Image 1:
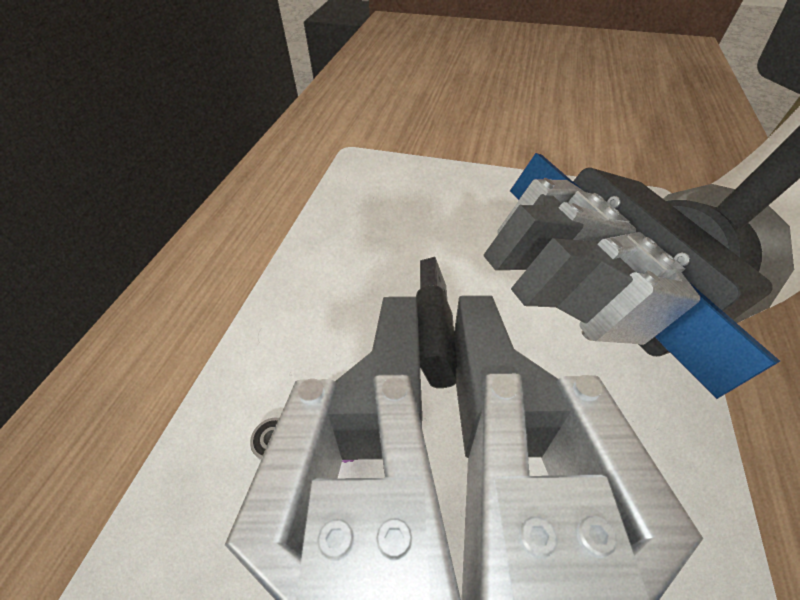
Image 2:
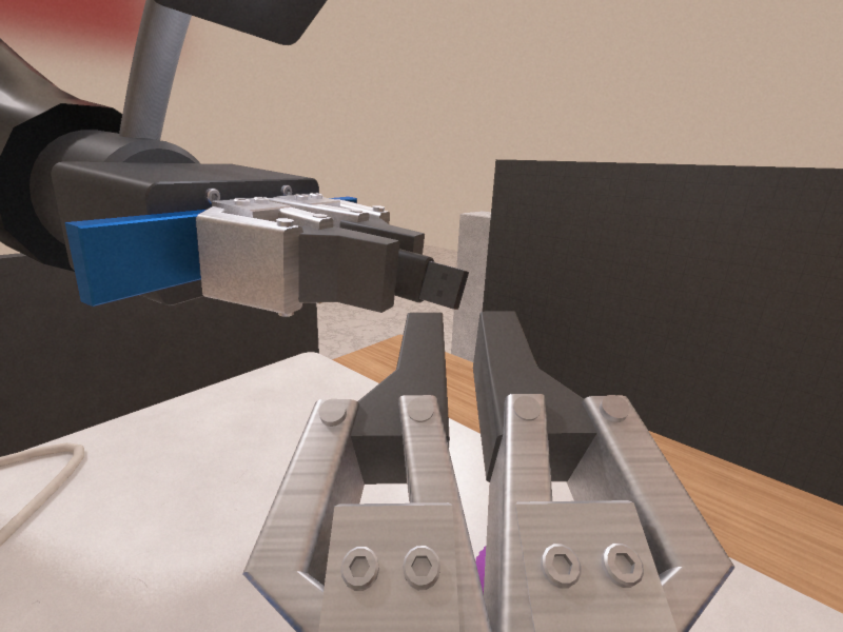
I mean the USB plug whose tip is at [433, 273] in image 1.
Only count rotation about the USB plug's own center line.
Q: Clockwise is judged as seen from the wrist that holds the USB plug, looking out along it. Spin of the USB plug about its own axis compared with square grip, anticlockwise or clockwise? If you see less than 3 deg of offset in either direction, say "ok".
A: Anticlockwise

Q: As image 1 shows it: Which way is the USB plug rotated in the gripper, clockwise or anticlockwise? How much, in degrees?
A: Anticlockwise, 19.1 deg

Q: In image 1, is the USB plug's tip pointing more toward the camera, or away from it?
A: Away
